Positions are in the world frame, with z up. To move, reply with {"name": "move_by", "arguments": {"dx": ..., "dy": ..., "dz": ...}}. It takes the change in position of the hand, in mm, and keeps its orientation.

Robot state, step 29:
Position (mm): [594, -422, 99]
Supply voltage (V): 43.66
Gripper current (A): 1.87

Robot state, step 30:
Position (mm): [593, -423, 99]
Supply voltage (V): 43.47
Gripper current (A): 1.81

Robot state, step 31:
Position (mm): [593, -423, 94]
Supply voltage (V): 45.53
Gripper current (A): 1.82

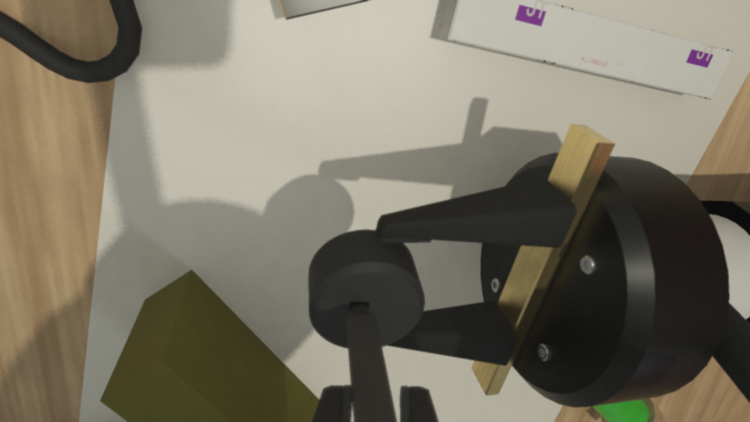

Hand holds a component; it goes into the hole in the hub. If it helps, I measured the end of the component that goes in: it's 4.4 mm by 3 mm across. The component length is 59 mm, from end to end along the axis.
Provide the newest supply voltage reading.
45.53 V

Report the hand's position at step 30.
[593, -423, 99]

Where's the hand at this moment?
[593, -423, 94]
